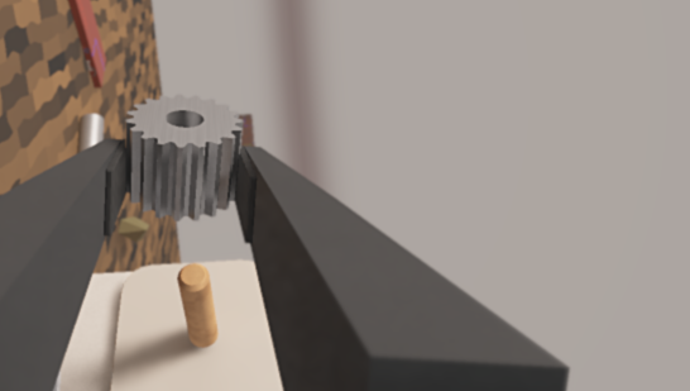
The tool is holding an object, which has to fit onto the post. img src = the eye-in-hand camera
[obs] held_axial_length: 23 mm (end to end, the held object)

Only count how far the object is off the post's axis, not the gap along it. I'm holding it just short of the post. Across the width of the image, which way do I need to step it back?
To the left.
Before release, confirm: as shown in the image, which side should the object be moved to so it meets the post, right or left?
Left
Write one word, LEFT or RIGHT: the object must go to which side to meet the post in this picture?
LEFT
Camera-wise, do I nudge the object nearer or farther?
nearer
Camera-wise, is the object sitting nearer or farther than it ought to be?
farther
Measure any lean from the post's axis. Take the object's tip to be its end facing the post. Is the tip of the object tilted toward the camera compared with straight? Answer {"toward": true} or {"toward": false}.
{"toward": true}
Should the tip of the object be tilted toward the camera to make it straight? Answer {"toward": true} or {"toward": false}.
{"toward": false}
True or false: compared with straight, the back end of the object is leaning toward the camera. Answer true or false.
false
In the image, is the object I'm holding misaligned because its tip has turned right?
No
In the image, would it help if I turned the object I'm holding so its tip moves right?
Yes
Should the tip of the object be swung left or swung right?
It should be swung right.
